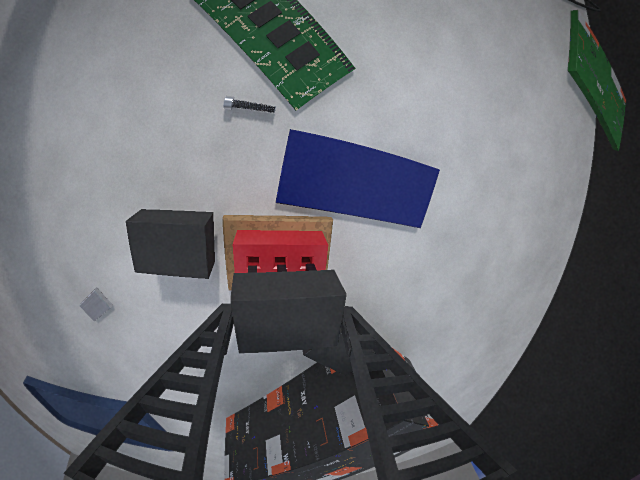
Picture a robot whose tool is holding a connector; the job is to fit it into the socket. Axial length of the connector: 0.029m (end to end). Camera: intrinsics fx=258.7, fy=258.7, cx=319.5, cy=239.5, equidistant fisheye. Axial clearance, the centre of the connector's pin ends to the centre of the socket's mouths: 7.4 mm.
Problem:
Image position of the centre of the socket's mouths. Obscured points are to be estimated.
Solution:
(280, 274)
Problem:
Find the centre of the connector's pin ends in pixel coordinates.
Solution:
(281, 280)
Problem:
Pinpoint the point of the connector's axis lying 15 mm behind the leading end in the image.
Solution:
(284, 301)
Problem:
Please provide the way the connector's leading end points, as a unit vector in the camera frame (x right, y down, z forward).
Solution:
[-0.22, -0.41, 0.88]
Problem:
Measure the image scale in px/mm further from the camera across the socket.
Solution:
1.9
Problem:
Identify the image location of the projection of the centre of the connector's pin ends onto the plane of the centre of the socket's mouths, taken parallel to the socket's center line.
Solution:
(280, 271)
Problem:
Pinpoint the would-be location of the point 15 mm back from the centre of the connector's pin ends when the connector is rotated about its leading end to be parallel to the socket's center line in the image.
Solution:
(282, 301)
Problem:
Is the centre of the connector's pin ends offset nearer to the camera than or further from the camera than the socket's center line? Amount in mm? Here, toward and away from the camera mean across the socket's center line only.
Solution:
2 mm nearer
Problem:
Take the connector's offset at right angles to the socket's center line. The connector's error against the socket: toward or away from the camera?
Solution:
Toward
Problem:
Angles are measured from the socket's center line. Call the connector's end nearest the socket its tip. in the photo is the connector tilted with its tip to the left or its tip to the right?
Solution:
left
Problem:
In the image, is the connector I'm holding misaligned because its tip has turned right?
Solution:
No
